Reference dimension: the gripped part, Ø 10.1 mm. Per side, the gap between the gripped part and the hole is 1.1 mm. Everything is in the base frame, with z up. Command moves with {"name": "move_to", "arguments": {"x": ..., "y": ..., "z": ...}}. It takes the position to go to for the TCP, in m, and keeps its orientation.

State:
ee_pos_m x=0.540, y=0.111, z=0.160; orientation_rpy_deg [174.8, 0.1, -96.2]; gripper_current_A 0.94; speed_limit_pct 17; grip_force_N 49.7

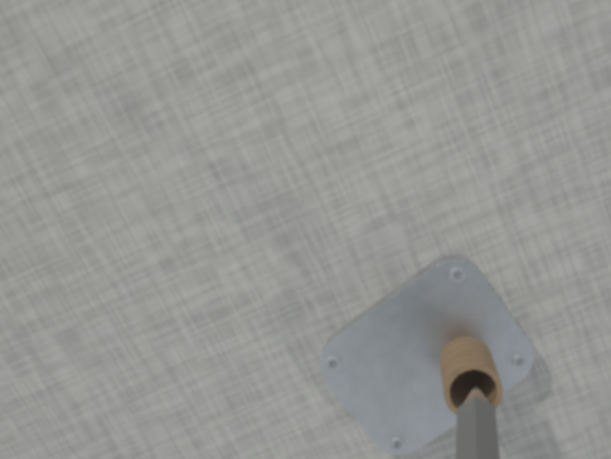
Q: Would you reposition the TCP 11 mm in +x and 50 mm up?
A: {"name": "move_to", "arguments": {"x": 0.551, "y": 0.111, "z": 0.210}}
